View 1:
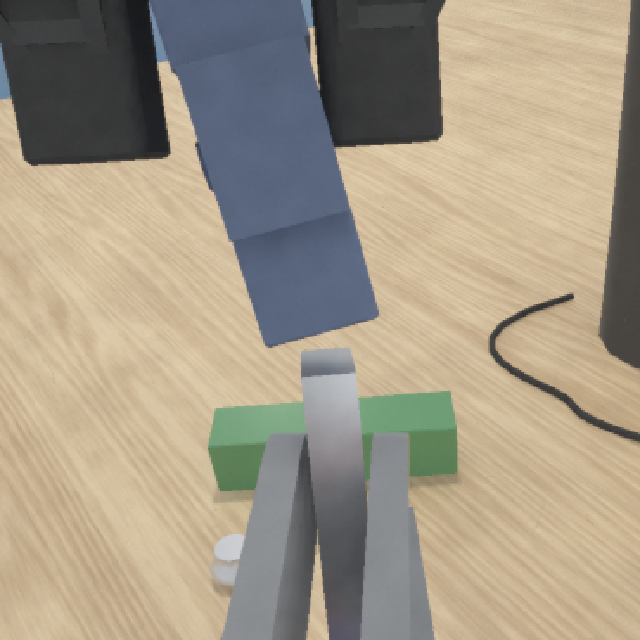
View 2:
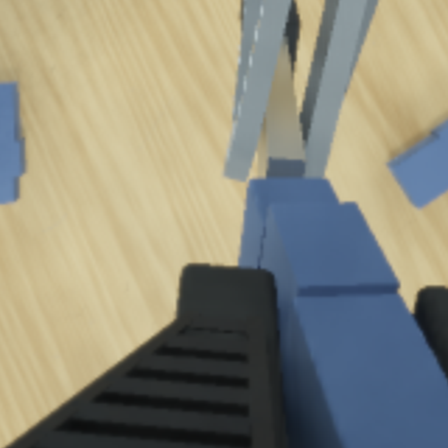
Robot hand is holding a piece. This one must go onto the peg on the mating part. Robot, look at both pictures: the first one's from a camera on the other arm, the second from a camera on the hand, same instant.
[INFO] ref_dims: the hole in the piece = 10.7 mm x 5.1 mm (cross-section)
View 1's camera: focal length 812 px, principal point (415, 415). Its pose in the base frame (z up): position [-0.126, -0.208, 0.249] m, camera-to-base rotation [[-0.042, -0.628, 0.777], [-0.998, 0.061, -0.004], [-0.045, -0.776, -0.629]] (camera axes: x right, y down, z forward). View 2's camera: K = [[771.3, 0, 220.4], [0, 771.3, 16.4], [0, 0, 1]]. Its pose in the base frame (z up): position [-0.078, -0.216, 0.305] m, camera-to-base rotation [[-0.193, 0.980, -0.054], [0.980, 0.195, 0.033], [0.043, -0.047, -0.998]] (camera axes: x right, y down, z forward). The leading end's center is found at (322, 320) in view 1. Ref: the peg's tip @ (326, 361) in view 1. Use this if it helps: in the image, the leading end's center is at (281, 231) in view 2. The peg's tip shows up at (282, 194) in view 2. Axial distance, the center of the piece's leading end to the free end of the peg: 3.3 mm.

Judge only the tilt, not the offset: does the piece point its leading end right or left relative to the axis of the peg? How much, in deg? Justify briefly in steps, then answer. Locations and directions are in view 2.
Leading end at (281, 231)
30 mm back along its center line: (355, 433)
If it were straight, that would be at (297, 422)
The difference has a component of 57.4 px right
At about 11.1 px/mm, that's 57.4 / 11.1 = 5.2 mm
Its back end leans asin(5.2 / 30) = 10° that way, so its leading end points left
So: 10° left
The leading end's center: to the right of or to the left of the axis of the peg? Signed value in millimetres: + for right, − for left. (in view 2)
-0.6
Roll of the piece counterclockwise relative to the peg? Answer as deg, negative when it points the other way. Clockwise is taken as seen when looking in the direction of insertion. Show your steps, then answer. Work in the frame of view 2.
Across its leading end, its midline runs from (241, 231) to (321, 230)
Matched to the peg, that would run from (241, 231) to (321, 230)
So it's rolled about 0°
So: 0
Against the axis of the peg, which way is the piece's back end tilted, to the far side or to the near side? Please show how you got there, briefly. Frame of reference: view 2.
If it were straight, the piece would be seen about 34° from end-on
It's seen about 39° from end-on
Its back end leans 39 - 34 = 5° to the far side, so its leading end points to the near side
So: Far side
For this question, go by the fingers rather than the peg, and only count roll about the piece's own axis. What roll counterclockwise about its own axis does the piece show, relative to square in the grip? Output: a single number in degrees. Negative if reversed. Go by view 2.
0
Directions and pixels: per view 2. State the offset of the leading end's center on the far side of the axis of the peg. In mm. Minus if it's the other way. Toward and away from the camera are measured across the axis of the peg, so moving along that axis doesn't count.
+3.2
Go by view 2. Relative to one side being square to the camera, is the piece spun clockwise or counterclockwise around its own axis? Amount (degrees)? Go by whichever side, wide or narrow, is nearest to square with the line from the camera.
24° clockwise
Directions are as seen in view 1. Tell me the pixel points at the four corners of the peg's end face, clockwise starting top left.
(301, 351), (349, 346), (356, 372), (300, 377)
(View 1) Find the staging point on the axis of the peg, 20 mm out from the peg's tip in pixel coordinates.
(305, 137)
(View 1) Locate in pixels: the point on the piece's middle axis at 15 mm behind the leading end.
(276, 162)
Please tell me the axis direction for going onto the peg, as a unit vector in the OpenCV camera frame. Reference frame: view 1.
[0.06, 0.95, 0.31]
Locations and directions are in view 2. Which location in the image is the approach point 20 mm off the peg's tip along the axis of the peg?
(292, 295)
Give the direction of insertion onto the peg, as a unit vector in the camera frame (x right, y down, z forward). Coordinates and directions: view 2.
[0.03, -0.31, 0.95]
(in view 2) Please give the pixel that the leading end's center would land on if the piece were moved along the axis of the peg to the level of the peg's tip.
(280, 216)
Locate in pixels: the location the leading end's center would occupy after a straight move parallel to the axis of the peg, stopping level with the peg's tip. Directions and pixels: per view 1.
(325, 353)
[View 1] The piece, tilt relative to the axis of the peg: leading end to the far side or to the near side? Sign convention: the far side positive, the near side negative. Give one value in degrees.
-2
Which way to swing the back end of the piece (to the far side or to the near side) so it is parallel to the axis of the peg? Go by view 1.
Near side
